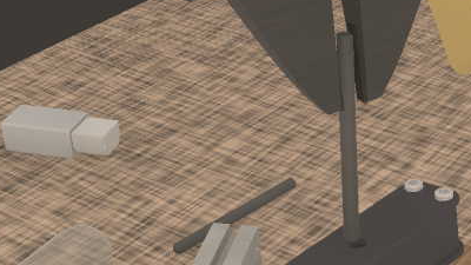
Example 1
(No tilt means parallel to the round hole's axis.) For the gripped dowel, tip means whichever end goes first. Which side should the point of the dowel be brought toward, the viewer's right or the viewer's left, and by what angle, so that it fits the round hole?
The viewer's right, 5°
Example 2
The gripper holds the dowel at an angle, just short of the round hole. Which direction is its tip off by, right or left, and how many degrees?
Left, 5 degrees
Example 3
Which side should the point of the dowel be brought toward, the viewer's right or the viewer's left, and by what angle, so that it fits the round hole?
The viewer's right, 5°
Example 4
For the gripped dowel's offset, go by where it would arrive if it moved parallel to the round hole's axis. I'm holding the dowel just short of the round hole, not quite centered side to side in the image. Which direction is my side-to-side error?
Leftward.
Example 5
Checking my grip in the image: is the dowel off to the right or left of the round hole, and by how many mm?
Left, 2 mm
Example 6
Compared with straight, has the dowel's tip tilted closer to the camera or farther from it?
Closer to the camera.
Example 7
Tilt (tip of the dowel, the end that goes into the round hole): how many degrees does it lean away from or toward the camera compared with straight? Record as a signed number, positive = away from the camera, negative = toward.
-6°
